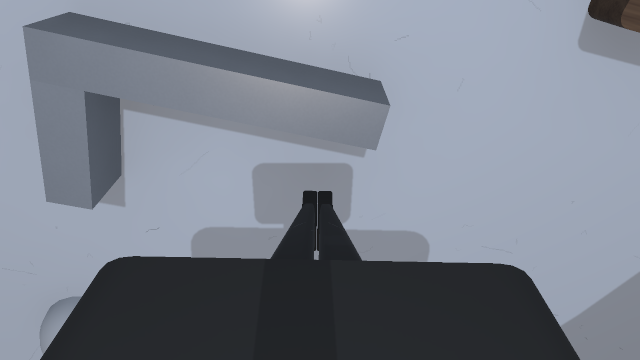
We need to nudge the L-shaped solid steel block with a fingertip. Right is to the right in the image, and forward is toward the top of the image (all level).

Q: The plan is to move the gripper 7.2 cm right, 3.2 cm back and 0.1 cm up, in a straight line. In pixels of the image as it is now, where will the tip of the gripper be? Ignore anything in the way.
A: (486, 264)

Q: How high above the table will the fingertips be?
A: 1.2 cm

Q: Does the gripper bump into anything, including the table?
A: No.
